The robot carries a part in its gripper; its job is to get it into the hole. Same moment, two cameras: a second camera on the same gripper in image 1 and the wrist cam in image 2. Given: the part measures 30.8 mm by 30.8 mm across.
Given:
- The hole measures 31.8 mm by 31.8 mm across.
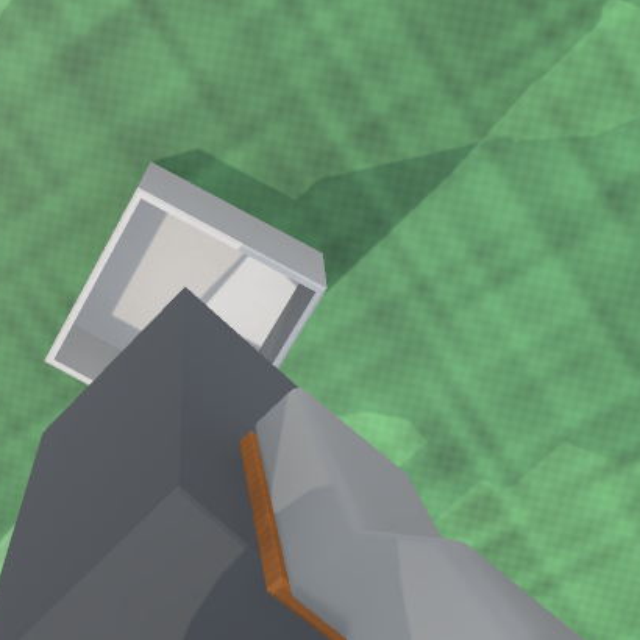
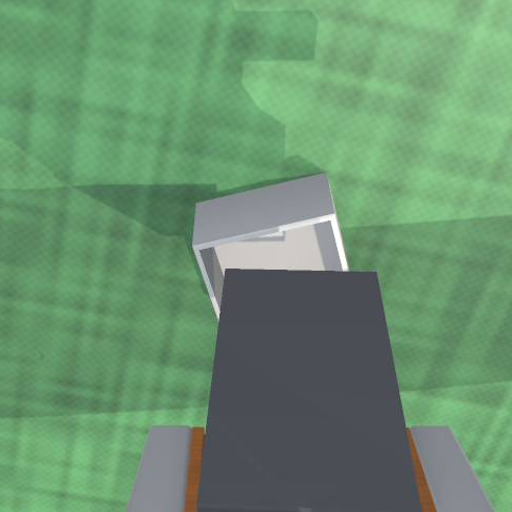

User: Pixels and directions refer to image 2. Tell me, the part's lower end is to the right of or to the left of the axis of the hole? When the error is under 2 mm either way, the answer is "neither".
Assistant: Right
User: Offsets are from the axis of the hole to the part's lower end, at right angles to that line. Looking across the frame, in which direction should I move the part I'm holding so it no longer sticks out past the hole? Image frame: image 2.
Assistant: To the left.
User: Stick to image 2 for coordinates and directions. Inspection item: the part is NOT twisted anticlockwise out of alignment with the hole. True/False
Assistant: True
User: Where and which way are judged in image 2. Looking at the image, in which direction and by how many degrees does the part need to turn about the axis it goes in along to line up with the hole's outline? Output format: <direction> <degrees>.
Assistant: counterclockwise 15
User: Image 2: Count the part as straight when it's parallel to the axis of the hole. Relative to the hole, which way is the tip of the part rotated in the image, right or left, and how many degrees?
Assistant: Right, 2 degrees
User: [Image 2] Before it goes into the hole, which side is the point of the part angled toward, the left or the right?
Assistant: It's angled toward the right.
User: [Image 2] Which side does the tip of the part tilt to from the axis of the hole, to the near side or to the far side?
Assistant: Far side
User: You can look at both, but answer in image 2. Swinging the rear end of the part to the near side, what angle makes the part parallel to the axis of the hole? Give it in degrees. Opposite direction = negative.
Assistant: -3
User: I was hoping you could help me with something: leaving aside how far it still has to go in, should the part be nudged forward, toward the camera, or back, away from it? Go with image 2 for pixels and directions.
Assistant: back
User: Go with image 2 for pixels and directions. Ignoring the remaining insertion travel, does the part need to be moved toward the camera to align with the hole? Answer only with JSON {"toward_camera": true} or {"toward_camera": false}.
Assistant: {"toward_camera": false}
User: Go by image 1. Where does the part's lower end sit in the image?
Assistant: (191, 429)
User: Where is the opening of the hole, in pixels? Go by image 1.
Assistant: (181, 326)
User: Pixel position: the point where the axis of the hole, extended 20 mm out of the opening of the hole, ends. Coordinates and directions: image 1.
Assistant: (171, 370)
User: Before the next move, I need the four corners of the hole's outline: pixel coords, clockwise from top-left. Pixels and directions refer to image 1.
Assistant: (140, 198), (315, 292), (220, 449), (53, 359)
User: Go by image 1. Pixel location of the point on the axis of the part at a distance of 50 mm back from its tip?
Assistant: (189, 618)
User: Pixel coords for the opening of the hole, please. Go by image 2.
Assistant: (279, 289)
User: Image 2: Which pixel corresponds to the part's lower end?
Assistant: (298, 331)
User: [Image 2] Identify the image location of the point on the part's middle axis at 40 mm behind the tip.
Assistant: (301, 467)
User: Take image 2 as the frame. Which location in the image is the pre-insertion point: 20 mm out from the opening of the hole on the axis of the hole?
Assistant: (283, 340)
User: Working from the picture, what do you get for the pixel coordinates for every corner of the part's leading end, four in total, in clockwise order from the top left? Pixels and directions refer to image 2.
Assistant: (225, 267), (376, 270), (366, 390), (227, 385)
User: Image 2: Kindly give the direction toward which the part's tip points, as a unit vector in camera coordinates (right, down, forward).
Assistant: [0.07, -0.48, 0.88]
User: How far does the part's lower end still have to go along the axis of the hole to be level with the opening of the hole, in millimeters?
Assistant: 25.6 mm
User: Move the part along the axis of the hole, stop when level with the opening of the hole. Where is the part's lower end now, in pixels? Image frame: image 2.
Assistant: (291, 264)
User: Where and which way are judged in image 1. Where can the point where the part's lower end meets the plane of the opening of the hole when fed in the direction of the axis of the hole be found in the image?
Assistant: (201, 366)
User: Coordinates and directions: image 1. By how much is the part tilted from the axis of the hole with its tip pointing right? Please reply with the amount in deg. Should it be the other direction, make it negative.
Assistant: -4
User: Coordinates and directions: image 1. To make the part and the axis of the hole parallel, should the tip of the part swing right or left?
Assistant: Right
